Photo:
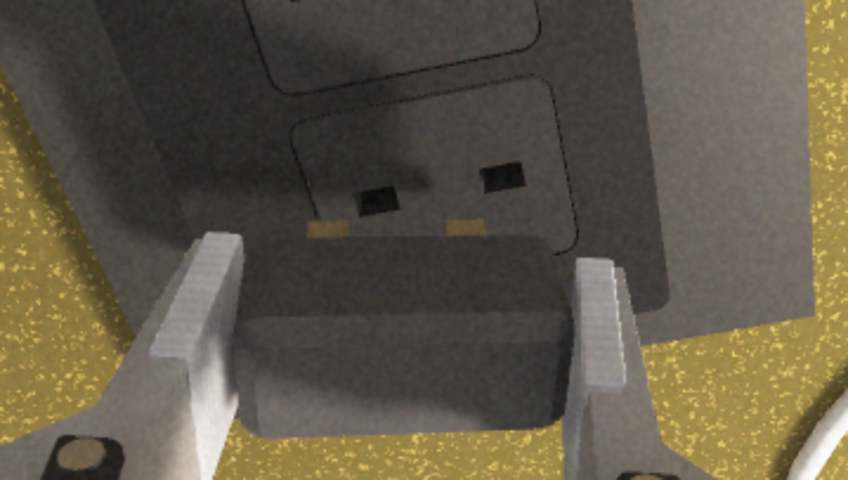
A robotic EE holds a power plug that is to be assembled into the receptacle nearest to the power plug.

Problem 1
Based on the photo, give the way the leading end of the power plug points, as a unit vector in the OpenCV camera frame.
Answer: [-0.12, -0.55, 0.83]

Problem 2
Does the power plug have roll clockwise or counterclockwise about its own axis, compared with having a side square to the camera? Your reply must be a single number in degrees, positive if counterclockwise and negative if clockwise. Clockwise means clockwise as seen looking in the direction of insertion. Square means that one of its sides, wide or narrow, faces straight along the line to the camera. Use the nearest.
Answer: -4

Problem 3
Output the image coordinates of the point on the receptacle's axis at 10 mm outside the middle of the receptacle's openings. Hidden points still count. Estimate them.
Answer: [438, 220]

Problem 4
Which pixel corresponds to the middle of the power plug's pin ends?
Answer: [396, 228]

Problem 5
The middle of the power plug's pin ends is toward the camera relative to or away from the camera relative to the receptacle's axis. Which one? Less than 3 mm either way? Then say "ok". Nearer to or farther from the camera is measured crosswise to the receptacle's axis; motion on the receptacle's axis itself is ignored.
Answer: ok

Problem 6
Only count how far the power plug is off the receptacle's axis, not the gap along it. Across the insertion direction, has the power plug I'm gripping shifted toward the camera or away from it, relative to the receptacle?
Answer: It has shifted away from the camera.

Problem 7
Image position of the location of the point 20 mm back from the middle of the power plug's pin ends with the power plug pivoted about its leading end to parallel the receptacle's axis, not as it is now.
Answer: [391, 301]

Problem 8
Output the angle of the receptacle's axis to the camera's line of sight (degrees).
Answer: 30

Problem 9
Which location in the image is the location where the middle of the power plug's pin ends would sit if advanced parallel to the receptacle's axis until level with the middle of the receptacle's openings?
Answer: [399, 198]

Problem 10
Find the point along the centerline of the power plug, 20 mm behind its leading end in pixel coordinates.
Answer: [402, 301]

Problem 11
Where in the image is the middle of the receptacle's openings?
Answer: [439, 189]

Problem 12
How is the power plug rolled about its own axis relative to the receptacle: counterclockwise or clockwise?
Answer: clockwise

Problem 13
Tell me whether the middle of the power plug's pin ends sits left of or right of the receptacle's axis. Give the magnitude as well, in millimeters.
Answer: 6.7 mm left

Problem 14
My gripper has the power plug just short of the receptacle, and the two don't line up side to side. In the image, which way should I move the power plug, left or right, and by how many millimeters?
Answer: Right, 6.7 mm

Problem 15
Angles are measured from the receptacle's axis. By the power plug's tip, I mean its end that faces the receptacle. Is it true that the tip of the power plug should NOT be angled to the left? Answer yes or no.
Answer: yes
